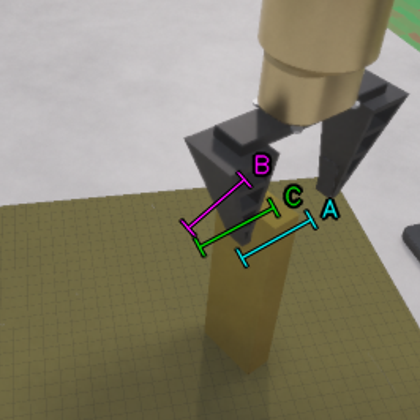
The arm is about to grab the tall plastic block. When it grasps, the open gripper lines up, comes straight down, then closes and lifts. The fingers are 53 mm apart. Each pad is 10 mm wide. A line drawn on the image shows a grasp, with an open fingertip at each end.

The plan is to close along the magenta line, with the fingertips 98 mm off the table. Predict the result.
A finger catches its edge, and pushes it aside.
